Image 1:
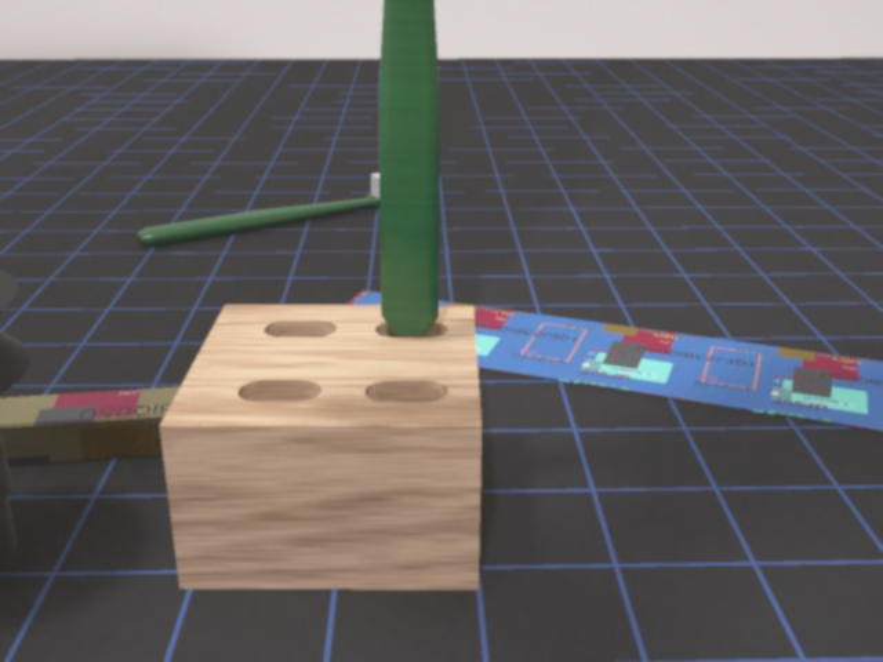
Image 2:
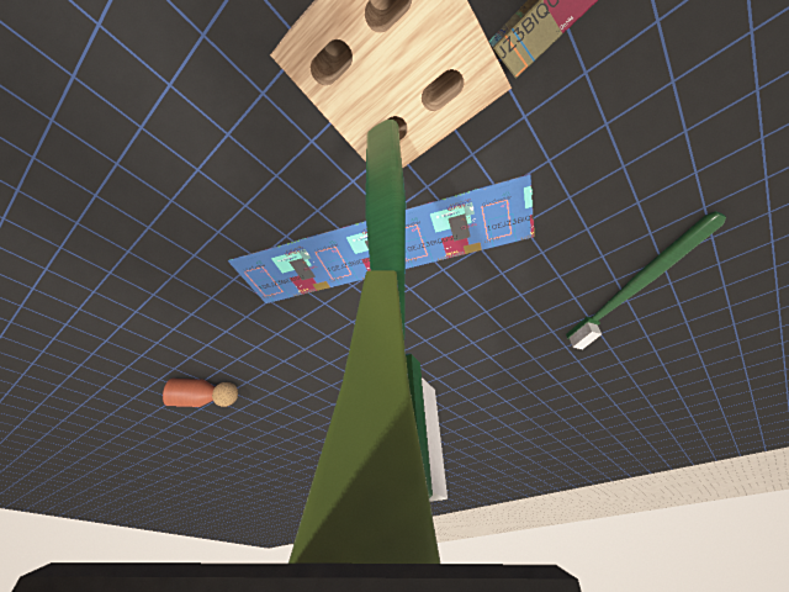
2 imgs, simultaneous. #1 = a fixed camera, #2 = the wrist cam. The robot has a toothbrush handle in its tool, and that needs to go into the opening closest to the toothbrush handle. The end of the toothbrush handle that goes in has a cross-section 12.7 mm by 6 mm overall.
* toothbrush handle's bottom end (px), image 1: (409, 332)
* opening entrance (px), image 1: (411, 329)
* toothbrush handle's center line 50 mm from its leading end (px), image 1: (409, 100)
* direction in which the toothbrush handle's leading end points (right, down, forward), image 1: [-0.01, 0.94, 0.34]
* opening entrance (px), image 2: (388, 134)
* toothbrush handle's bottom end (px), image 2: (382, 127)
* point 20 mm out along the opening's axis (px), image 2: (388, 159)
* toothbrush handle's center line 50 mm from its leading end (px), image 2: (385, 208)
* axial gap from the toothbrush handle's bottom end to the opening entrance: 0.9 mm
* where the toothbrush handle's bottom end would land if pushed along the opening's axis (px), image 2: (382, 126)
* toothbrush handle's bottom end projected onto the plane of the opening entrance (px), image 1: (409, 336)
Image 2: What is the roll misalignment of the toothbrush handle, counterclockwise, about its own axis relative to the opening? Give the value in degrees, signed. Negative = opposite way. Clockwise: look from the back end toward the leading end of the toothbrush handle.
-10
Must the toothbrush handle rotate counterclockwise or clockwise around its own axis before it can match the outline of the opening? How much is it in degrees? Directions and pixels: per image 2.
counterclockwise, 10°
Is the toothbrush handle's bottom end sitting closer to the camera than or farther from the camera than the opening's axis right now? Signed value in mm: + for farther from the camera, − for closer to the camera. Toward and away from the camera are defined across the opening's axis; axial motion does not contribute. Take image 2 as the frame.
-3.1
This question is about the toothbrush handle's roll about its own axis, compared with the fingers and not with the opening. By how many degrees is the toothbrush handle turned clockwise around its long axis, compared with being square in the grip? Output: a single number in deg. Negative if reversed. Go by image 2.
-28
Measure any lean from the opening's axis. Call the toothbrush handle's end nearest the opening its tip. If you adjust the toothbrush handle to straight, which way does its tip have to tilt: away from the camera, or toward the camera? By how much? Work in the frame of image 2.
Away from the camera, 3 degrees
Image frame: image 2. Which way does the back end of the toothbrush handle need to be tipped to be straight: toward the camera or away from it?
The back end needs to be tipped toward the camera.
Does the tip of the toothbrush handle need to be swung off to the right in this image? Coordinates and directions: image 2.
Yes.
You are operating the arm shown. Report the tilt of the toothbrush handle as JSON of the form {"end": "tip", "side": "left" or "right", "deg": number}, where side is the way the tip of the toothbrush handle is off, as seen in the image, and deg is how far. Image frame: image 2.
{"end": "tip", "side": "left", "deg": 2}
